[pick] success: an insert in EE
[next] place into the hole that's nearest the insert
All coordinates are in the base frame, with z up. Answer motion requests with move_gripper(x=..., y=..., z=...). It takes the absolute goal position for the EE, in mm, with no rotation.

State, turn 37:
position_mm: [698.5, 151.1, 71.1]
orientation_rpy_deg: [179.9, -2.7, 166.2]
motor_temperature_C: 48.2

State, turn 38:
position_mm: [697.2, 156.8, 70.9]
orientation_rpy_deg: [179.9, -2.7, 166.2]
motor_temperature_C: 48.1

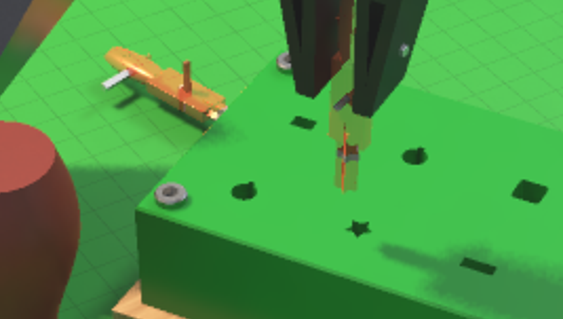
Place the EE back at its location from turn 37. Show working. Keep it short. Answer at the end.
Now at [697.2, 156.8, 70.9]
Move by [1.3, -5.7, 0.2]
x: 697.2 + 1.3 = 698.5
y: 156.8 - 5.7 = 151.1
z: 70.9 + 0.2 = 71.1
Answer: move_gripper(x=698.5, y=151.1, z=71.1)
